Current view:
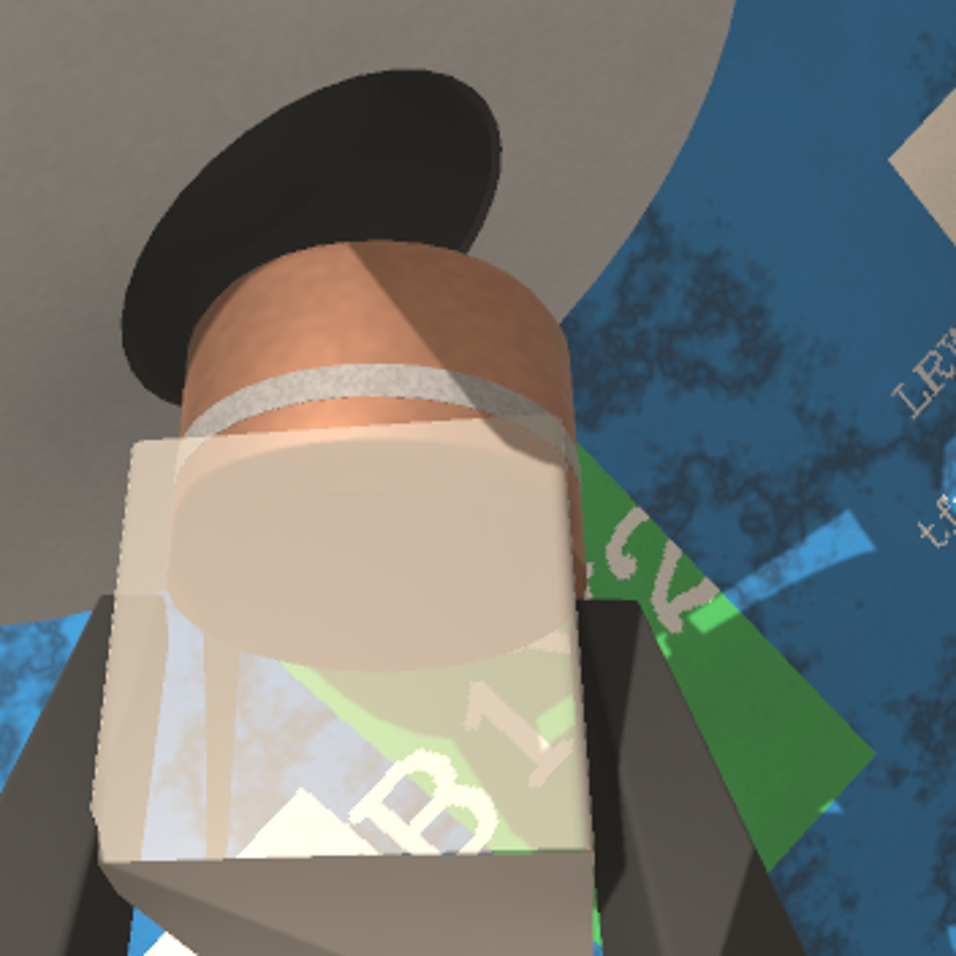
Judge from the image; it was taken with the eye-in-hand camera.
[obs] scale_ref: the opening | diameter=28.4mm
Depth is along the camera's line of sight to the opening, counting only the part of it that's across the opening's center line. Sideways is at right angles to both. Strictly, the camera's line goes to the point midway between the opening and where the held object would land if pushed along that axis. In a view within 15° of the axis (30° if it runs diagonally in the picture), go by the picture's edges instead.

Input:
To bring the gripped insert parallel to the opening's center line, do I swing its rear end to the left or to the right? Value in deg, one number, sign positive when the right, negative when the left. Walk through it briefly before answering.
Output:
Leading end at (378, 357)
30 mm back along its center line: (375, 806)
If it were straight, that would be at (663, 723)
The difference has a component of 271.5 px to the left
At about 17.84 px/mm, that's 271.5 / 17.84 = 15.2 mm
Its rear end leans asin(15.2 / 30) = 30° that way, so its leading end points to the right
Answer: +30

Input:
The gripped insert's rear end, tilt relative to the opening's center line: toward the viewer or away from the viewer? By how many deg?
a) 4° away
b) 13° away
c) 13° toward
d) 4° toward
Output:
c

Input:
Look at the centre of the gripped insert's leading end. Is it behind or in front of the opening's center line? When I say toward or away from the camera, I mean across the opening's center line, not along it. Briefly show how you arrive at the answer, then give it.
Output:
Leading end at (378, 357), opening at (321, 256)
Gap along the axis ≈ 7.4 mm
Pushed straight in, it lands at (320, 281)
Its miss has a component of 19.6 px away from the viewer
Scale that way ≈ 8.19 px/mm
Offset = 19.6 / 8.19 = 2.4 mm
Answer: behind

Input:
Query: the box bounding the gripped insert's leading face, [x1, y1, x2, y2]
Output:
[199, 240, 557, 449]

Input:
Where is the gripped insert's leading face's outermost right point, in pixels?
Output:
(549, 312)

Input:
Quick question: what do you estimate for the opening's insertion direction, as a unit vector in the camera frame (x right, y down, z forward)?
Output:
[-0.54, -0.73, 0.42]
